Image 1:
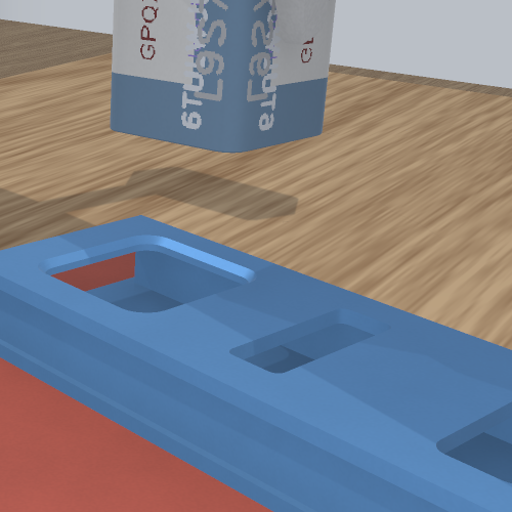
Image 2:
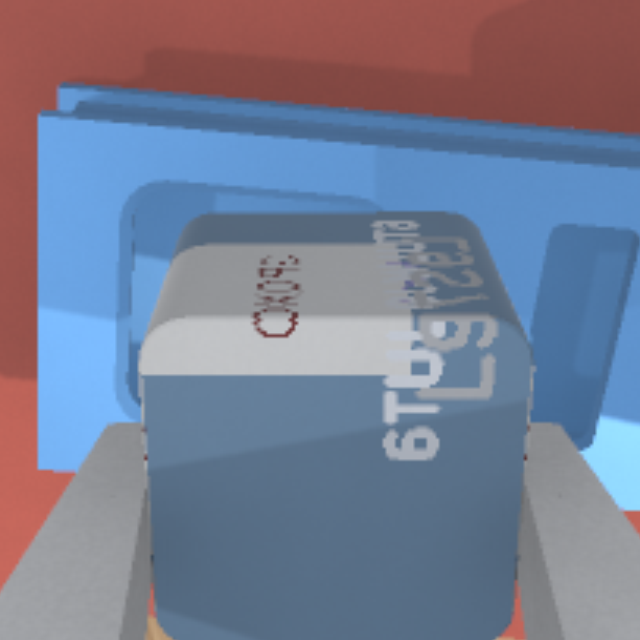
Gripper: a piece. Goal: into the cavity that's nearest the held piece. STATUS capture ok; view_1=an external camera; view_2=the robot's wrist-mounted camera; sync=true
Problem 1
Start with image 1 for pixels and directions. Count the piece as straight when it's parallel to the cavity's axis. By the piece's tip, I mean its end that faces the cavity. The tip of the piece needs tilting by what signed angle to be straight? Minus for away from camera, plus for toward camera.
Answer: -3°

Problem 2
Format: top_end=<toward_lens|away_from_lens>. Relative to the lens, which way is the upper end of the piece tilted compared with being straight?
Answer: top_end=away_from_lens

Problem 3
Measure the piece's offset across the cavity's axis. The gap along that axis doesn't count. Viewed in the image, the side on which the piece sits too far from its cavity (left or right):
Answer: Right

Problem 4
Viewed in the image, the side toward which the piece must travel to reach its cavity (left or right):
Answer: Left

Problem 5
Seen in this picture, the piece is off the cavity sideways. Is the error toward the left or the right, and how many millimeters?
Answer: Toward the right, 15.4 mm
